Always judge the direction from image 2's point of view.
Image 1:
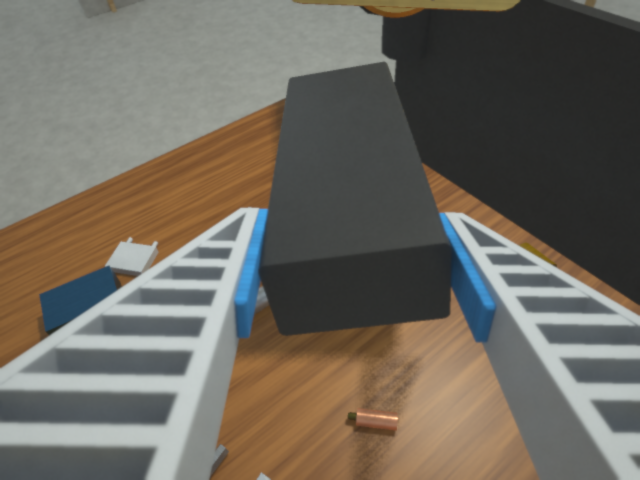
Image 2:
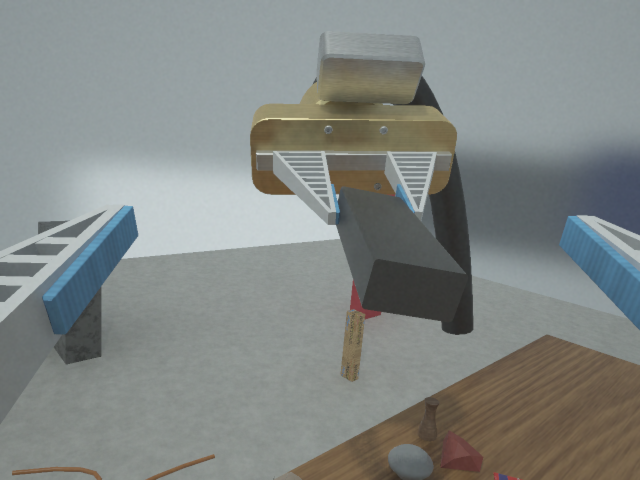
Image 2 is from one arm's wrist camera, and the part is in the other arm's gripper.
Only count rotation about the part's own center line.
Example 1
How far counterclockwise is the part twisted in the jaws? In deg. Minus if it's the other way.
-11
